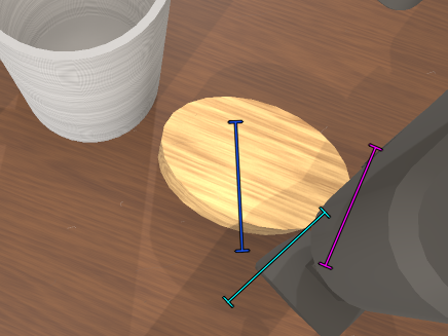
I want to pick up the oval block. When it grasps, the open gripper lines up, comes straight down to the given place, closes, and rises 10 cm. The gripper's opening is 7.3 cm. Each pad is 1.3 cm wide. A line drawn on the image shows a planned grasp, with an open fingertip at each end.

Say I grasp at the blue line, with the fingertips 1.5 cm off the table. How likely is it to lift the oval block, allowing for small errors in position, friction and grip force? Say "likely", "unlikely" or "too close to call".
unlikely
